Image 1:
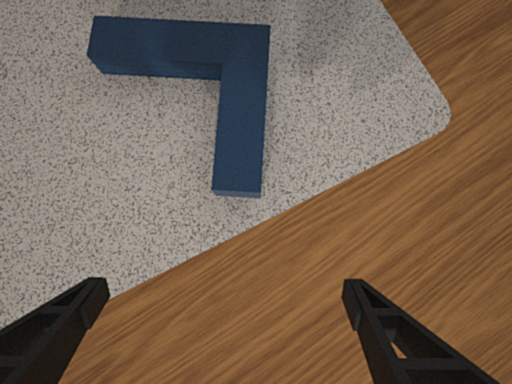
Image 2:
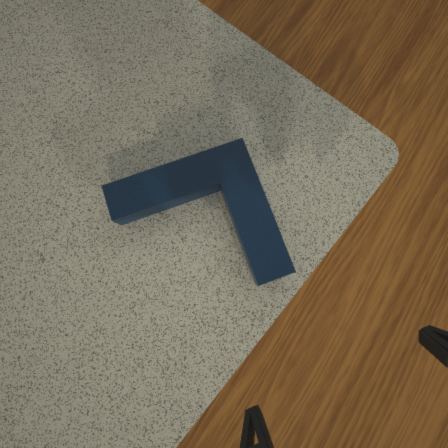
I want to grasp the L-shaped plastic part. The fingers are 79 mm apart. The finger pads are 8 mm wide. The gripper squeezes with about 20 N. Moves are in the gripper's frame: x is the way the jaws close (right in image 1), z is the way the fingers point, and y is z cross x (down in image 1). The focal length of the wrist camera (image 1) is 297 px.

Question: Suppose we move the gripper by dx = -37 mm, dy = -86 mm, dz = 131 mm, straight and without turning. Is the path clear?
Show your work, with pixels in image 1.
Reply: Path of the gripper's tip: (225, 287) to (180, 28)
Height above the table: 72 mm to 14 mm
After 141 mm, a finger hits the L-shaped plastic part at (110, 55).
Answer: No.
